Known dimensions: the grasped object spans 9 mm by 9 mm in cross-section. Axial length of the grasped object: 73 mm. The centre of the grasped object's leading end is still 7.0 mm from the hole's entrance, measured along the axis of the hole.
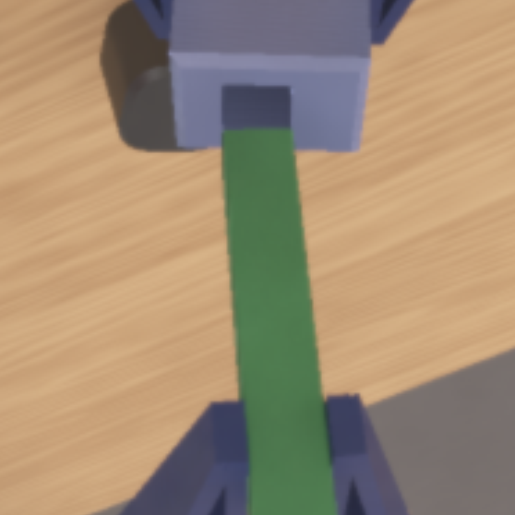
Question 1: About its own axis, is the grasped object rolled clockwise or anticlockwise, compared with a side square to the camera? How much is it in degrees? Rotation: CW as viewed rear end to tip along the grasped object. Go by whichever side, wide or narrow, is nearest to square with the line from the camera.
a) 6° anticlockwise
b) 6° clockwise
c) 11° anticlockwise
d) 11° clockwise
b
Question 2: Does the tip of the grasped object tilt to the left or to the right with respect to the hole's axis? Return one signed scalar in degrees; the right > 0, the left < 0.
-6
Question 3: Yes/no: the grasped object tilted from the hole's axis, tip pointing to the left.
Yes
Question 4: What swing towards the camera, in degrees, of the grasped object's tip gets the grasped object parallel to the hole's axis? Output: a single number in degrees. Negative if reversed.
-2
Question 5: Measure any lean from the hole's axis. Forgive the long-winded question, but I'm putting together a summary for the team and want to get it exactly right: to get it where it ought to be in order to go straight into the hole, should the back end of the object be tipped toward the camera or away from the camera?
Toward
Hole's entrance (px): [256, 109]
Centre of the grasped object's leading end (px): [256, 151]
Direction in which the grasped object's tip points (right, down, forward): [-0.10, -0.87, 0.48]
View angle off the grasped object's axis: 52°
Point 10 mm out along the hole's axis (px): [255, 168]
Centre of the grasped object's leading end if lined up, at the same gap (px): [255, 150]
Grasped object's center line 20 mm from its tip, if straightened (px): [252, 280]
